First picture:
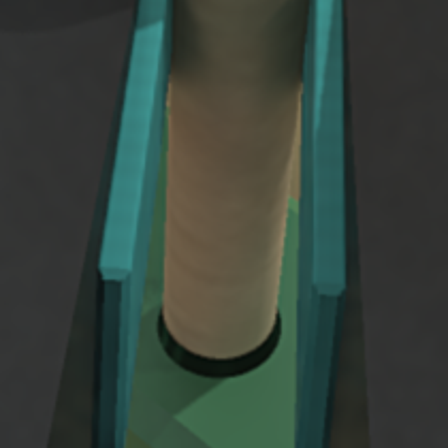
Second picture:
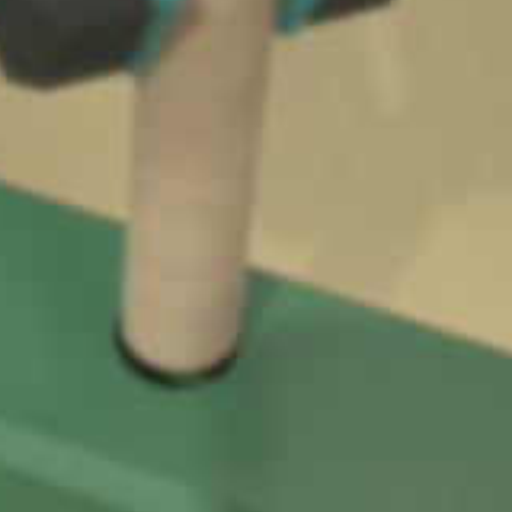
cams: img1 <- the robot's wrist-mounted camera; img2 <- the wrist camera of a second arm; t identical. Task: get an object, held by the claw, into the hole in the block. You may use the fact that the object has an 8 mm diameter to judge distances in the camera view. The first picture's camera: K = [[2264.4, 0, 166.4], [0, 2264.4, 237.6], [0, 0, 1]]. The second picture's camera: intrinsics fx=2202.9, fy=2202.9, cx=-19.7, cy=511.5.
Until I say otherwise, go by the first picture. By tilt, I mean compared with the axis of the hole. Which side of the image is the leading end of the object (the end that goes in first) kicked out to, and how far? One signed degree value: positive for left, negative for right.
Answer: 2.0°

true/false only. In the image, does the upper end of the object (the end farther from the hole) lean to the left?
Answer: false

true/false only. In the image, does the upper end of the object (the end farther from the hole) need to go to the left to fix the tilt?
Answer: true

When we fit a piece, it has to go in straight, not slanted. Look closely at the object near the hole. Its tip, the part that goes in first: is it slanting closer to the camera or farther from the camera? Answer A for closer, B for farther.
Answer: B

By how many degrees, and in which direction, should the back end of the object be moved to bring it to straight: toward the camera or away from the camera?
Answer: 2.9°, away from the camera

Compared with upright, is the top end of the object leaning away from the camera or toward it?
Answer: toward
